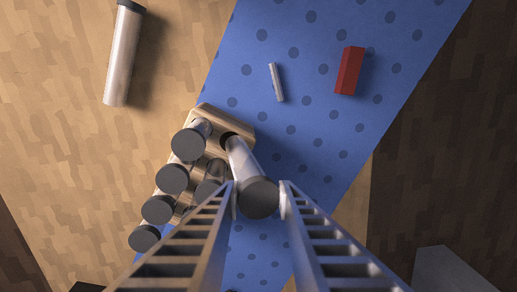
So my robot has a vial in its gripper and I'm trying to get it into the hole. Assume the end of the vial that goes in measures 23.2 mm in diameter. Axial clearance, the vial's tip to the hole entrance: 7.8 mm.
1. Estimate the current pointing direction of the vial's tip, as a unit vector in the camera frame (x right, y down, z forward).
[-0.23, -0.30, 0.92]

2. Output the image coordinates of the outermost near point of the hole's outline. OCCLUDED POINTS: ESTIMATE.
[231, 131]

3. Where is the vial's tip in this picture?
[235, 144]

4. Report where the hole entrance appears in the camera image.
[230, 141]

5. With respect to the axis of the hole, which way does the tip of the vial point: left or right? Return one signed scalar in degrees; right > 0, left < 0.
-9

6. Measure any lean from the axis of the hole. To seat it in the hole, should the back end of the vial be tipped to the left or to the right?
left

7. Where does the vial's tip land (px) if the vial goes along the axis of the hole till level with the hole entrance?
[235, 142]

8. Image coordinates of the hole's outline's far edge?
[229, 152]
